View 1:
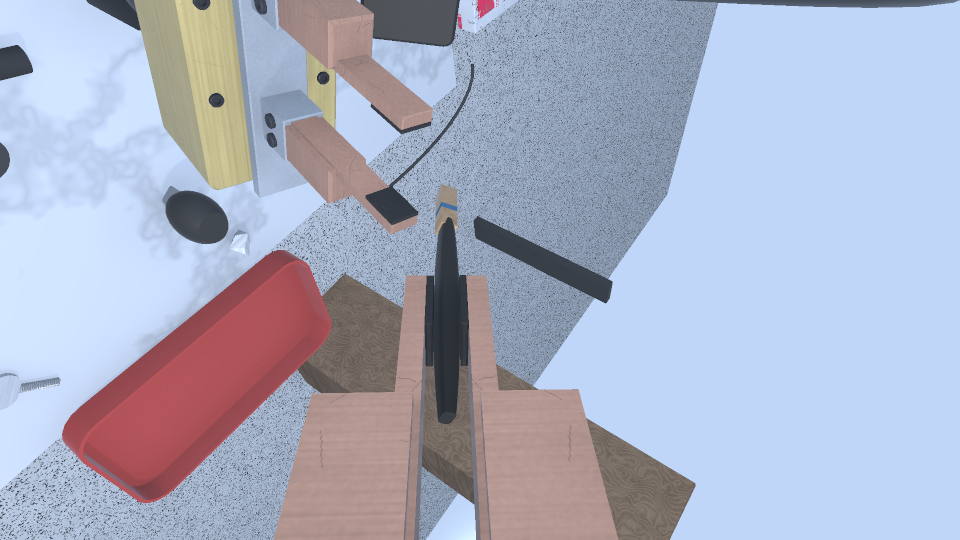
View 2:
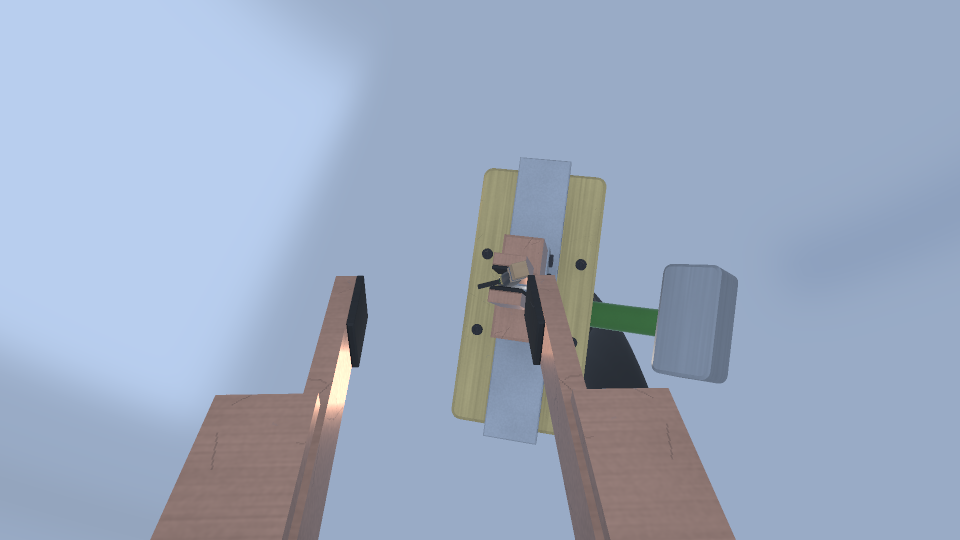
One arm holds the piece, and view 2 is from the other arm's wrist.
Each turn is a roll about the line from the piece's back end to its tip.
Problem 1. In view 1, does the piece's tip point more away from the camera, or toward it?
Away

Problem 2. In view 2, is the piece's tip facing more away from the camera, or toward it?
Toward

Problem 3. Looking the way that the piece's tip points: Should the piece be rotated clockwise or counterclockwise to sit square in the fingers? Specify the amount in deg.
Counterclockwise, 22°

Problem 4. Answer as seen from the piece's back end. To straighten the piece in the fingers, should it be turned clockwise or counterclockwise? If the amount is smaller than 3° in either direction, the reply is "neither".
Counterclockwise

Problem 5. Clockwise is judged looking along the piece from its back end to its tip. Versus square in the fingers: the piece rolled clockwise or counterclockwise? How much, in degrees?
Clockwise, 22°
